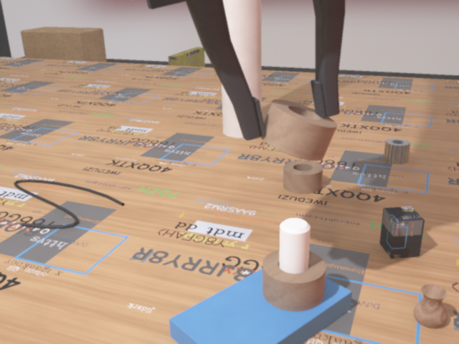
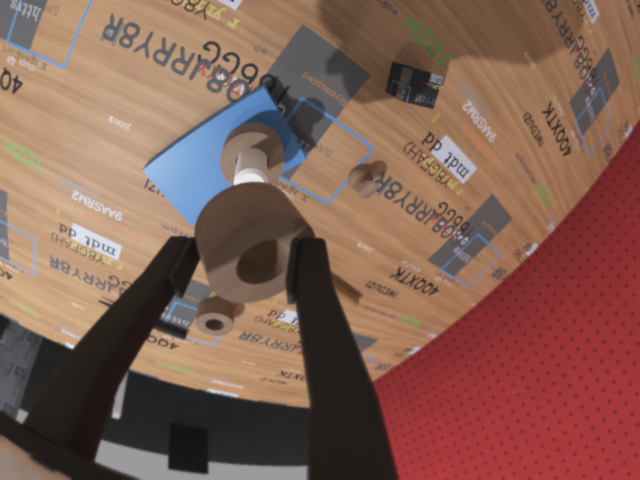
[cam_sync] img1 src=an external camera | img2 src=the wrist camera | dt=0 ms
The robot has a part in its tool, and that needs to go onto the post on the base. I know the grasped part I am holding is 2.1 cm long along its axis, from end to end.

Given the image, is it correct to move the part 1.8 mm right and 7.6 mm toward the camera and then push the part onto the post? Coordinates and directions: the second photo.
No. That move goes the wrong way. Swing the part's back end 20 degrees left, pivoting on its leading end. Shift the part 1.8 mm right and 7.6 mm away from the camera. Then guide it straight on.

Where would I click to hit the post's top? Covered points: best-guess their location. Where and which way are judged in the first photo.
(295, 223)

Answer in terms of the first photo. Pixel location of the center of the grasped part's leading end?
(291, 145)

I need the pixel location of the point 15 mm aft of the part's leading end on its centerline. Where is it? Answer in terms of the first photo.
(300, 122)

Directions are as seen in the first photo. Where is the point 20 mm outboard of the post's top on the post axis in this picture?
(296, 193)

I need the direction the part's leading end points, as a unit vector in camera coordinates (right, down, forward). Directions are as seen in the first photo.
[-0.32, 0.88, 0.35]

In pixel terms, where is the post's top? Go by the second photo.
(250, 185)

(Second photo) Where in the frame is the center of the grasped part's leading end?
(244, 227)

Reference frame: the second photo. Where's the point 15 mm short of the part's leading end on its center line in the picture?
(258, 252)

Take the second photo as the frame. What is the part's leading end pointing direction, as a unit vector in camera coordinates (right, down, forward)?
[-0.48, -0.61, 0.64]

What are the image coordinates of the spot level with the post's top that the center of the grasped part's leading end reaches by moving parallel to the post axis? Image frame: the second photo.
(248, 172)

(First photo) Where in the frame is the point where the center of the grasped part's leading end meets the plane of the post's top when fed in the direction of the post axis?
(289, 217)

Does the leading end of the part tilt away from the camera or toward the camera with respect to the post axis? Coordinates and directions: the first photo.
toward

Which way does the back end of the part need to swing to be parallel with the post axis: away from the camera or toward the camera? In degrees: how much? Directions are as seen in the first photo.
toward, 3 degrees
